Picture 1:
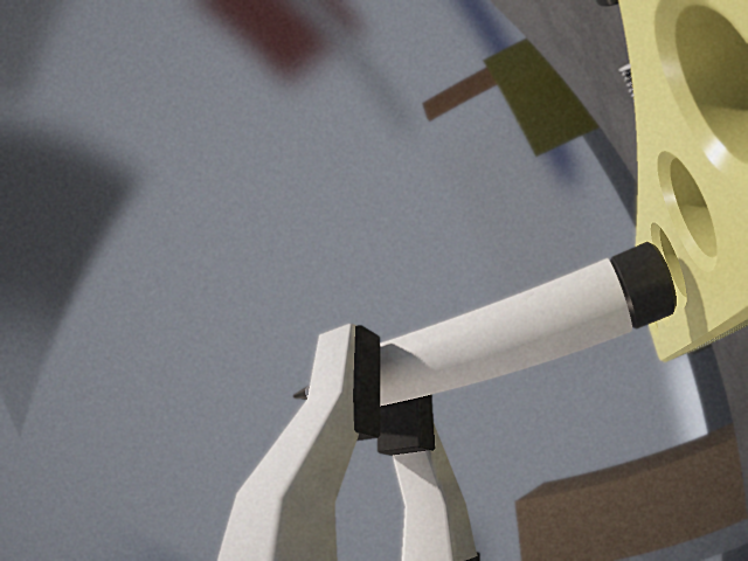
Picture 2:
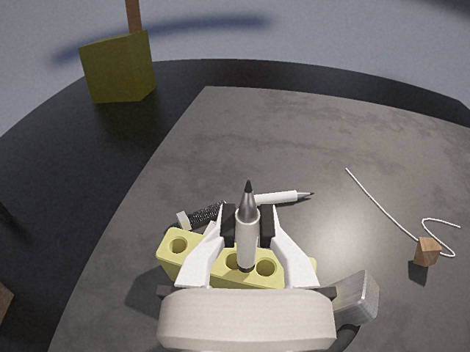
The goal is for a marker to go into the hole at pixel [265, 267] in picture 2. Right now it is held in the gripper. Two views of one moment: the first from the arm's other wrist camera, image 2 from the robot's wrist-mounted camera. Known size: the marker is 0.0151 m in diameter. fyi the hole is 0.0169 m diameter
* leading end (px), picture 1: (663,276)
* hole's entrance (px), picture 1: (685,211)
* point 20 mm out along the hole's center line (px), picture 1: (580,257)
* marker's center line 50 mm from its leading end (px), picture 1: (445,356)
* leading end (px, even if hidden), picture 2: (246,265)
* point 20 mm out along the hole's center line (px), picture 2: (267,256)
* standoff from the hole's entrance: 4.7 mm
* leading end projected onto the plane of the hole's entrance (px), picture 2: (245,267)
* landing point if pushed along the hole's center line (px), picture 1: (683,267)
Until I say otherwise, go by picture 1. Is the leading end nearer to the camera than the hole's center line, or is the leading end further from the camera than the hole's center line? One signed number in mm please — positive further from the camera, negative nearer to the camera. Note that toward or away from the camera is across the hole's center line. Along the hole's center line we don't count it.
14.6
